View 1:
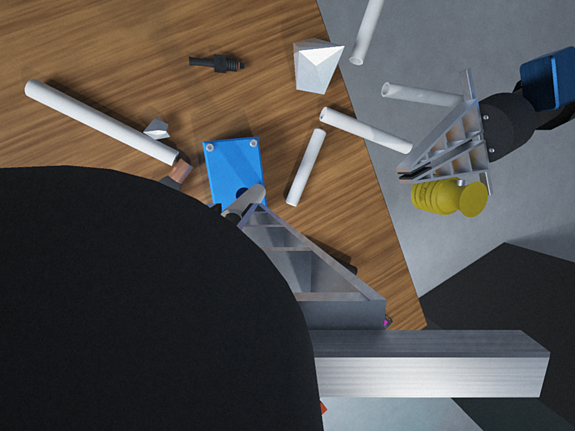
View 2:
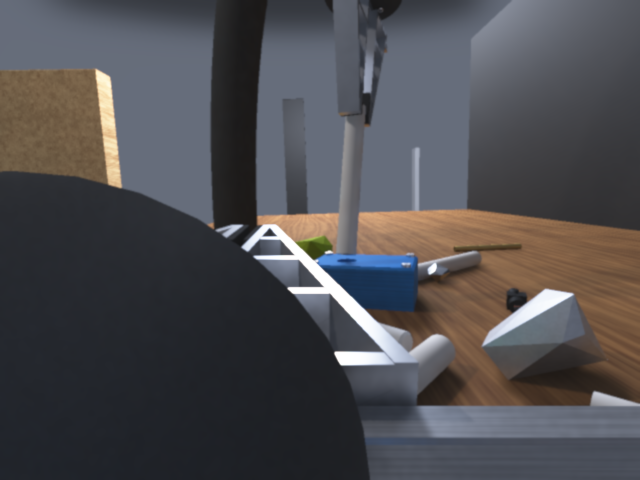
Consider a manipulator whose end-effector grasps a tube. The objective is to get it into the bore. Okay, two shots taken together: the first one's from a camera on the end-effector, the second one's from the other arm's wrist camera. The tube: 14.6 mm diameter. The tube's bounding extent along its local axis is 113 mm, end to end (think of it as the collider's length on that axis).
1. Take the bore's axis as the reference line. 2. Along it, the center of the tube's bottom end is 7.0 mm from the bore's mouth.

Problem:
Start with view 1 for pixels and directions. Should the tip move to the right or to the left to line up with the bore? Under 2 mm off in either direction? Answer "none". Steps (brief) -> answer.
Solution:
Tip at (257, 191), bore at (244, 195)
Gap along the axis ≈ 7.0 mm
Pushed straight in, it lands at (256, 190)
Its miss has a component of 12.6 px to the right
Scale that way ≈ 1.07 px/mm
Offset = 12.6 / 1.07 = 11.8 mm
Answer: Left
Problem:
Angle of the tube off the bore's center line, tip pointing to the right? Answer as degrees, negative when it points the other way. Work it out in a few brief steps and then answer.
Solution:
Tip at (257, 191)
50 mm back along its center line: (250, 201)
If it were straight, that would be at (269, 200)
The difference has a component of 18.6 px to the left
At about 1.36 px/mm, that's 18.6 / 1.36 = 13.7 mm
Its back end leans asin(13.7 / 50) = 16° that way, so its tip points to the right
Answer: +16
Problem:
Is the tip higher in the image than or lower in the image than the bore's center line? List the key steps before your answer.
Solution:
Tip at (257, 191), bore at (244, 195)
Gap along the axis ≈ 7.0 mm
Pushed straight in, it lands at (256, 190)
Its miss has a component of 4.1 px toward the top of the picture
Scale that way ≈ 1.07 px/mm
Offset = 4.1 / 1.07 = 3.8 mm
Answer: Higher
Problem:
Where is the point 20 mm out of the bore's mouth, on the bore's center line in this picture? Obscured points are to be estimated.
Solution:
(246, 198)
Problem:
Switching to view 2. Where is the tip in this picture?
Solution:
(346, 254)
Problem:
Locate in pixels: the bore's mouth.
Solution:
(346, 260)
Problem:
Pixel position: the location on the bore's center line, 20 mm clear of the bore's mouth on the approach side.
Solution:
(346, 234)
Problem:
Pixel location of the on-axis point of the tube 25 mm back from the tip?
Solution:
(348, 220)
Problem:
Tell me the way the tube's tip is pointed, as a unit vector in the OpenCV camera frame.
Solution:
[-0.07, 0.99, -0.11]
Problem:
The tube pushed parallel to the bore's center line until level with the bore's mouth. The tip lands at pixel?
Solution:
(346, 263)
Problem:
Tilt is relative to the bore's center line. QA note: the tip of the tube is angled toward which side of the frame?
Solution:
Left
